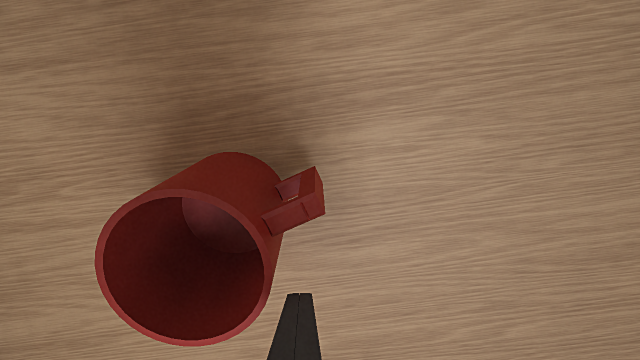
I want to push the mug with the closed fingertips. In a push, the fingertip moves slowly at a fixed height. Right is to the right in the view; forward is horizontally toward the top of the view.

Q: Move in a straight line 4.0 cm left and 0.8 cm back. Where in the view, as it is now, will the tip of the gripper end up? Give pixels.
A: (220, 310)

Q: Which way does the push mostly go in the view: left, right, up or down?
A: left

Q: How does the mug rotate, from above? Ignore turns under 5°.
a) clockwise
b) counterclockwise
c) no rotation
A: a
